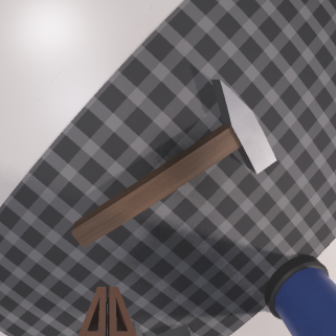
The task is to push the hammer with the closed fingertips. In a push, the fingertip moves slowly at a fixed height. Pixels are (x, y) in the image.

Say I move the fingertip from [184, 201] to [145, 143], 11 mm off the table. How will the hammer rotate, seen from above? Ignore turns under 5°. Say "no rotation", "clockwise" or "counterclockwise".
clockwise
